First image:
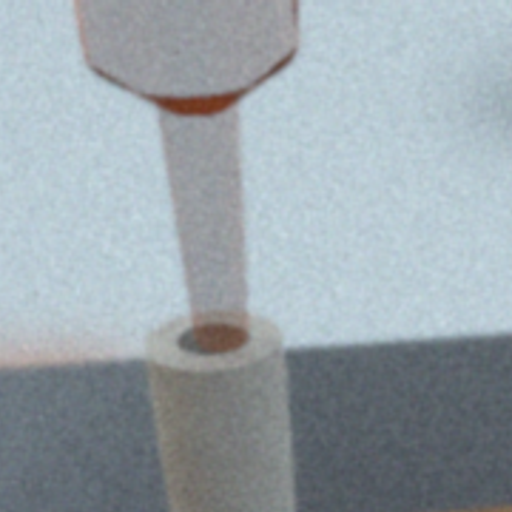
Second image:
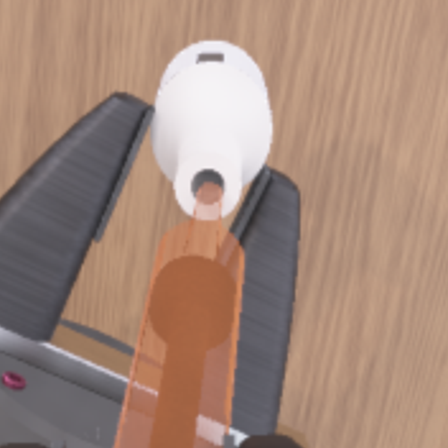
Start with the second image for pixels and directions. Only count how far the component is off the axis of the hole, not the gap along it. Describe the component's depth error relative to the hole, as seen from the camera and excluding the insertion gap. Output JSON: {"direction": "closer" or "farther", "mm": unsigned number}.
{"direction": "farther", "mm": 1}
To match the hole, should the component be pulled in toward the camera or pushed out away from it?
Pulled in
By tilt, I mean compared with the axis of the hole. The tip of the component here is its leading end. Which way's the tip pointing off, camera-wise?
Toward the camera.
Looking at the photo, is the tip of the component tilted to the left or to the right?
To the right.
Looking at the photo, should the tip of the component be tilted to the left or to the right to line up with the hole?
To the left.
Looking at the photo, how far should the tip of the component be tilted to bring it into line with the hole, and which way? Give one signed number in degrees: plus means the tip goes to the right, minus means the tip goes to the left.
-3°
